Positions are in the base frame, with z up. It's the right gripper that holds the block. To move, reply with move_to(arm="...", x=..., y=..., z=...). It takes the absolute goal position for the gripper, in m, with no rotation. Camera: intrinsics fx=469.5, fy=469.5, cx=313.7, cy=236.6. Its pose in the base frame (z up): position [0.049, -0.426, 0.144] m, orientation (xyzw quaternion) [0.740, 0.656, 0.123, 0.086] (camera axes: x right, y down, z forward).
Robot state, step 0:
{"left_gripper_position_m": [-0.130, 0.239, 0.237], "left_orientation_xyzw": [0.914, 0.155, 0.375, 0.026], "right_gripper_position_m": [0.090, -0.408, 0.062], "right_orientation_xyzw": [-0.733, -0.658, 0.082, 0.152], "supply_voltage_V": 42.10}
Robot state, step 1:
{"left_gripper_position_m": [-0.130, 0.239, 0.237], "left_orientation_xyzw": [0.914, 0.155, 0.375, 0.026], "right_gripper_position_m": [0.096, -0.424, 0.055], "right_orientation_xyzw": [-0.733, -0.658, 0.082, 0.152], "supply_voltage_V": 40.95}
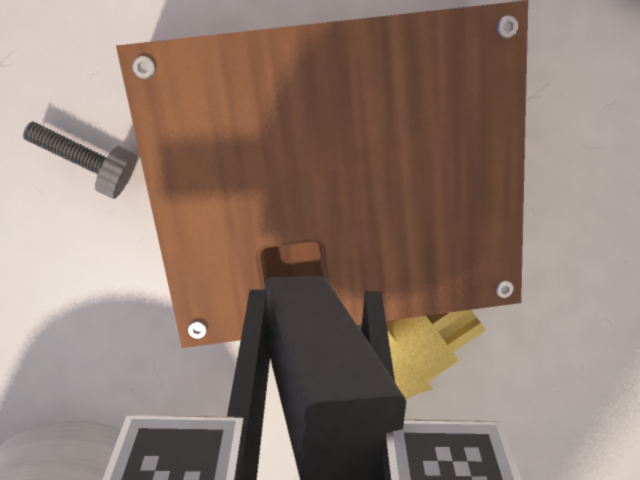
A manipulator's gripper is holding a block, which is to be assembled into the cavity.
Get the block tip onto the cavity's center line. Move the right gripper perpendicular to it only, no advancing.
move_to(arm="right", x=0.096, y=-0.424, z=0.055)
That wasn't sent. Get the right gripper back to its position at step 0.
move_to(arm="right", x=0.090, y=-0.408, z=0.062)
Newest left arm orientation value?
[0.914, 0.155, 0.375, 0.026]
